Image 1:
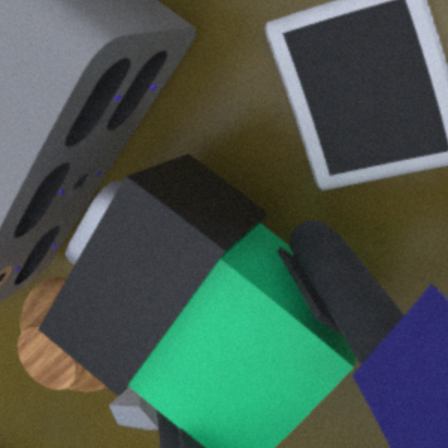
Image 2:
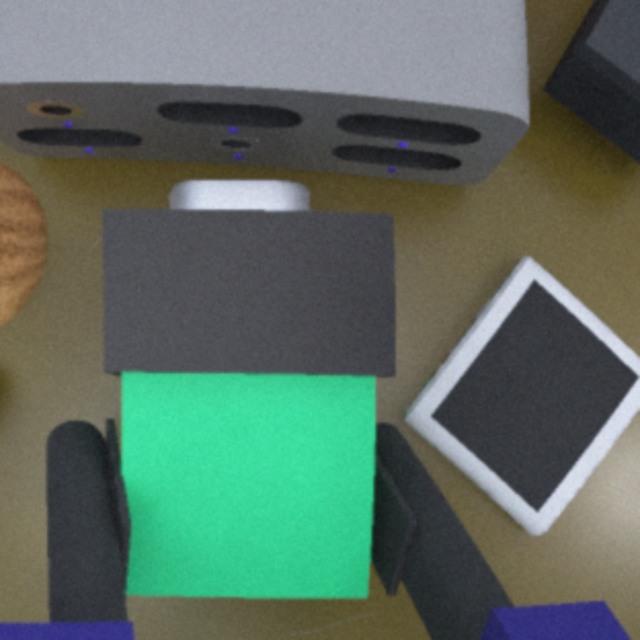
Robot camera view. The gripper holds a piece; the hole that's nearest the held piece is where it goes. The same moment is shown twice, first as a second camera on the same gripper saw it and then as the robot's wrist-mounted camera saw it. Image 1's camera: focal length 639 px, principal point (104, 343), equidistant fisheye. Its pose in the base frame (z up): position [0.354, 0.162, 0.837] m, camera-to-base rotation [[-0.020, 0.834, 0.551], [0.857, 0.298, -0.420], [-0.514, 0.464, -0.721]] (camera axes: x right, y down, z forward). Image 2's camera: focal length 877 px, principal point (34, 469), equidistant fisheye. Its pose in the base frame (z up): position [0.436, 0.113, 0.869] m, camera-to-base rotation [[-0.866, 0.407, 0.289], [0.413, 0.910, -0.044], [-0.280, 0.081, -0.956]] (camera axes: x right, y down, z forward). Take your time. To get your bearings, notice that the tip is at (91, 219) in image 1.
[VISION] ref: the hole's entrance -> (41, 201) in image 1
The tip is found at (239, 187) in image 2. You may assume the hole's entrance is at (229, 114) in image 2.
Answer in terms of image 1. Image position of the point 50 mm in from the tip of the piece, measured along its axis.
(227, 326)
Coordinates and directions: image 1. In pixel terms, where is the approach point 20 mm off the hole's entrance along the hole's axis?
(91, 246)
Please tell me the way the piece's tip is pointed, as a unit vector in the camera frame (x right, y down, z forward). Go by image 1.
[-0.77, -0.63, 0.14]
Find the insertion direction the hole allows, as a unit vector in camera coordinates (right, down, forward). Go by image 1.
[-0.73, -0.68, 0.08]
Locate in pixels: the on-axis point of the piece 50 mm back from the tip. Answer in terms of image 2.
(241, 430)
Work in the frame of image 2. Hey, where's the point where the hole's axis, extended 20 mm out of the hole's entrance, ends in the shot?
(223, 209)
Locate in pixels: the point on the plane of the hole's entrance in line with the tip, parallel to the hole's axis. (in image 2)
(243, 124)
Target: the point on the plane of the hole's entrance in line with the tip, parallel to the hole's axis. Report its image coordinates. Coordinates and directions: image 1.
(57, 189)
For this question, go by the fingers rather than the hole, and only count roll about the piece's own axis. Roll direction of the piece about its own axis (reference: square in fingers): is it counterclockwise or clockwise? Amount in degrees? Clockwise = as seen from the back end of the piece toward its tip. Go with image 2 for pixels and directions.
counterclockwise, 9°
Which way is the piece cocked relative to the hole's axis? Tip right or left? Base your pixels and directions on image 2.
left
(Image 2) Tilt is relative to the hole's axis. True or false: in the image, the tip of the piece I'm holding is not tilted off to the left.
False
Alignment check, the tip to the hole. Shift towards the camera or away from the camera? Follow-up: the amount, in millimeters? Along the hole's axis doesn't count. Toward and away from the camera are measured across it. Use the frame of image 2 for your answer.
towards, 6 mm
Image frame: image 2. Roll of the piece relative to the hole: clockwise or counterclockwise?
clockwise
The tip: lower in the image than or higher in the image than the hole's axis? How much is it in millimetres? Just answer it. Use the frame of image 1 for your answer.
higher, 6 mm
